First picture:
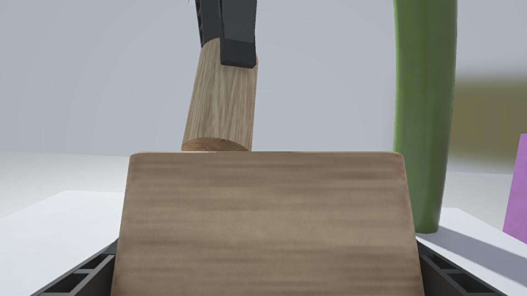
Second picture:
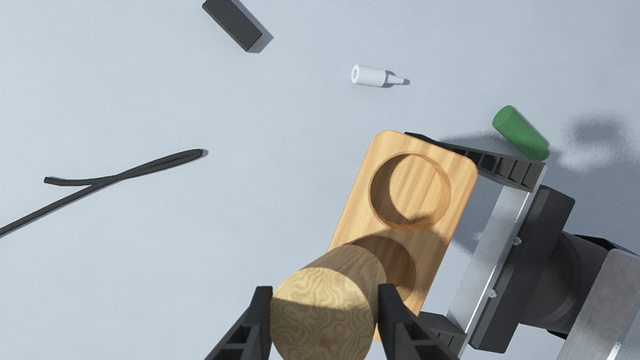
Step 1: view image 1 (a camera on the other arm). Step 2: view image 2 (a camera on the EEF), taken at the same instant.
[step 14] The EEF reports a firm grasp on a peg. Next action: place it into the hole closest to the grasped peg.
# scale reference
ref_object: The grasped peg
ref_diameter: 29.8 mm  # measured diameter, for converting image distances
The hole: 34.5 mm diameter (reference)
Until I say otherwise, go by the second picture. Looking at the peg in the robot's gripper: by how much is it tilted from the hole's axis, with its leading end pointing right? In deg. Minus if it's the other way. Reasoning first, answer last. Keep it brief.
Leading end at (350, 280)
50 mm back along its center line: (321, 318)
If it were straight, that would be at (345, 340)
The difference has a component of 23.3 px left
At about 3.56 px/mm, that's 23.3 / 3.56 = 6.5 mm
Its back end leans asin(6.5 / 50) = 7° that way, so its leading end points right
=> 7
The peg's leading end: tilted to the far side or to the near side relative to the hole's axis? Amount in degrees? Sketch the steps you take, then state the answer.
Leading end at (350, 280)
50 mm back along its center line: (321, 318)
If it were straight, that would be at (345, 340)
The difference has a component of 20.2 px to the near side
At about 3.48 px/mm, that's 20.2 / 3.48 = 5.8 mm
Its back end leans asin(5.8 / 50) = 7° that way, so its leading end points to the far side
=> 7° to the far side
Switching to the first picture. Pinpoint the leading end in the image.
(216, 154)
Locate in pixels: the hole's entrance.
(222, 168)
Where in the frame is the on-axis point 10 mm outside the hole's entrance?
(223, 143)
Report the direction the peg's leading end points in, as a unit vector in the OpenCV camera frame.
[-0.05, 0.89, -0.45]
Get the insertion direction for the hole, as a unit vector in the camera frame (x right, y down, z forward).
[0.00, 0.96, -0.29]
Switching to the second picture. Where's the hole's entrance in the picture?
(376, 274)
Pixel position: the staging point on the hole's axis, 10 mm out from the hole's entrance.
(377, 282)
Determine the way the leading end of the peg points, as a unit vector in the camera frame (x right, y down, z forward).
[0.25, 0.05, 0.97]
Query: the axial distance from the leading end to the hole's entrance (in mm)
8.7
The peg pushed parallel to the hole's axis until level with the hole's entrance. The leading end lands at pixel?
(350, 273)
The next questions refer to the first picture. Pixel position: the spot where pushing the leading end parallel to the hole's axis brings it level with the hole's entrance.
(215, 174)
